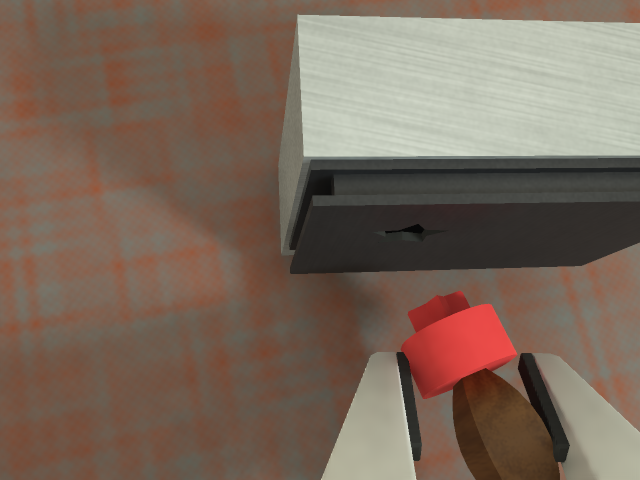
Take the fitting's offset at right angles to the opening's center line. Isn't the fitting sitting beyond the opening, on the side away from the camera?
Yes
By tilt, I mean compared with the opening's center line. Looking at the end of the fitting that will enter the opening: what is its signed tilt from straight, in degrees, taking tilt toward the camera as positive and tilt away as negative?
-5°
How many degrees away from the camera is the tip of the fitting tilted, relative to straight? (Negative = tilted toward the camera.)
5°
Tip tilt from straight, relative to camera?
5° away from the camera.
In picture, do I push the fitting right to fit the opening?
No
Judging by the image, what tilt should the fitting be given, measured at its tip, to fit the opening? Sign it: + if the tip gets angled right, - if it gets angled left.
20°
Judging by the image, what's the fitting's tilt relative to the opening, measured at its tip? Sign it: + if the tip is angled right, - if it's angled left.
-20°
